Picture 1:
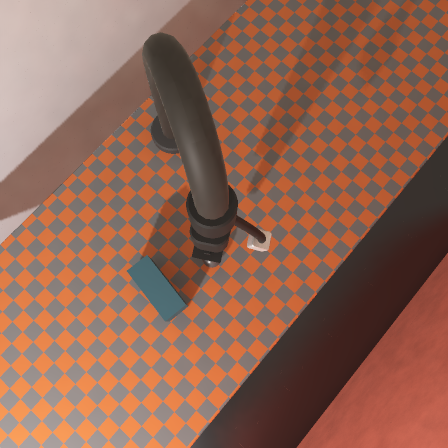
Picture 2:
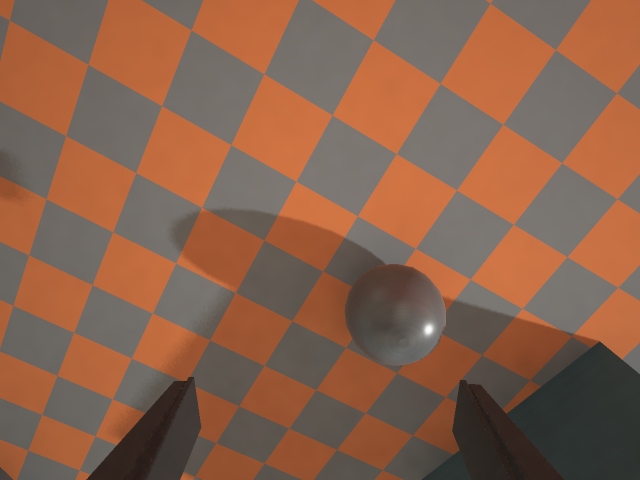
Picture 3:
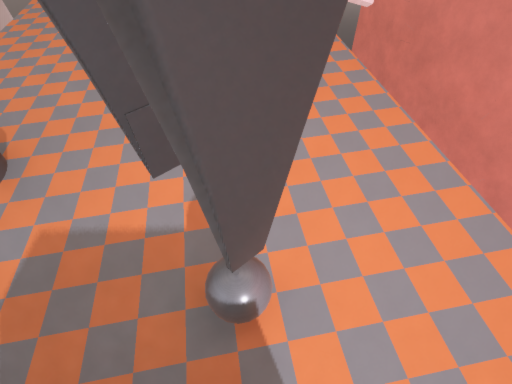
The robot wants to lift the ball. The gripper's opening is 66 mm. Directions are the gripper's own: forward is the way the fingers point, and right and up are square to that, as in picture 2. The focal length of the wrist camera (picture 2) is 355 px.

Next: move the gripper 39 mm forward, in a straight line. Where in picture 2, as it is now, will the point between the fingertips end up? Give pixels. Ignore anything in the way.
[326, 321]

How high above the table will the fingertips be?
26 mm

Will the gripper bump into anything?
Yes.

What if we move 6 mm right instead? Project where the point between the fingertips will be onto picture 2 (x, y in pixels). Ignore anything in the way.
[349, 404]

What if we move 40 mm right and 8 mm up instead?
[486, 379]
